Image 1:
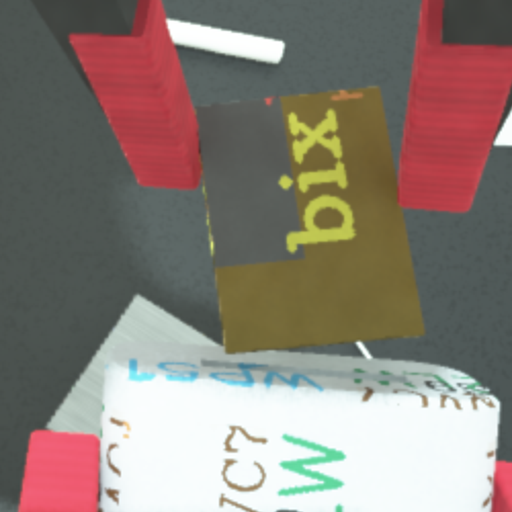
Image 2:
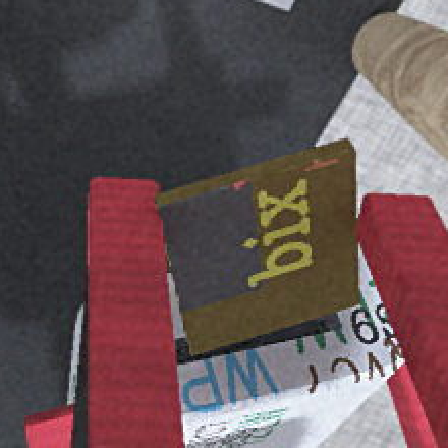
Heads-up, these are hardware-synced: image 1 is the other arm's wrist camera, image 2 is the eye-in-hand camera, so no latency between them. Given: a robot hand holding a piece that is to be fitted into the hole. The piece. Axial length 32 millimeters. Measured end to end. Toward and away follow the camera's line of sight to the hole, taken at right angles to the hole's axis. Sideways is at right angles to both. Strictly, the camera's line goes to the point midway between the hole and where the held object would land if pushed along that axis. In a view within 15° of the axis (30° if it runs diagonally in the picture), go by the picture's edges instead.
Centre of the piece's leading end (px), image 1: (324, 345)
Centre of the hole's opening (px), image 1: (304, 371)
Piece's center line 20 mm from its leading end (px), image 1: (299, 186)
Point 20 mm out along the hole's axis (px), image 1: (316, 209)
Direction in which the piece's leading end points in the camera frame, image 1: [0.09, 0.96, -0.25]
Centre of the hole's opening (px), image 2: (253, 335)
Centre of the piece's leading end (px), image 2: (273, 324)
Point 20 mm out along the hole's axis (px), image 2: (284, 282)
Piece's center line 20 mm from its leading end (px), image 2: (262, 234)
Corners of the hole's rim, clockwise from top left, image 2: (163, 341), (333, 304), (343, 328), (170, 367)
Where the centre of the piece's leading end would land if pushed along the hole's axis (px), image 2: (268, 332)
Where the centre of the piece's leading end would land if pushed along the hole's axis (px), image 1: (321, 372)
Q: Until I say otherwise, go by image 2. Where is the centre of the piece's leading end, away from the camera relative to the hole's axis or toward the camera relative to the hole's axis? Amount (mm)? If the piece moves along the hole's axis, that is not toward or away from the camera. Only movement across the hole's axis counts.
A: Away, 1.5 mm
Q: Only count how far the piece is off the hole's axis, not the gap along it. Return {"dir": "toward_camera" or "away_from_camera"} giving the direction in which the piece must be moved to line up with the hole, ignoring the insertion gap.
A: {"dir": "toward_camera"}
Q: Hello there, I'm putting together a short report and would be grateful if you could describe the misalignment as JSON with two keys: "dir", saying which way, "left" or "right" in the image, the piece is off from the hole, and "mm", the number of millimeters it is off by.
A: {"dir": "right", "mm": 1.4}
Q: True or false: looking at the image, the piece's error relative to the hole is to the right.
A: True
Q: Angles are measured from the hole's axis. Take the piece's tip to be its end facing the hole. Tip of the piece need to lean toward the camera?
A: No
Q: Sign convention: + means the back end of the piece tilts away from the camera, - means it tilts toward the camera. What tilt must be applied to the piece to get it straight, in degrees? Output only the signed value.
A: -3
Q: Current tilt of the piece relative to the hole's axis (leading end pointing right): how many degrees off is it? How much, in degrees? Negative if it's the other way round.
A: 19
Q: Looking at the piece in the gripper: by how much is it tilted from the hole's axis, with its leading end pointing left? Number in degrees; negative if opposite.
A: -19
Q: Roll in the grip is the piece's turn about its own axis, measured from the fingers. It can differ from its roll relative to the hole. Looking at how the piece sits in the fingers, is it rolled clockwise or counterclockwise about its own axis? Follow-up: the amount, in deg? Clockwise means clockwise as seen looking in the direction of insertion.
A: Counterclockwise, 14 degrees
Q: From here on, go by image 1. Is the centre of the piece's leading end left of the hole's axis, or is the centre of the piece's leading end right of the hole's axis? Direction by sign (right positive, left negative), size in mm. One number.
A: 2.1
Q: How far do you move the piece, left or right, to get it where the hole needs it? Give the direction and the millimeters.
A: 2.1 mm left
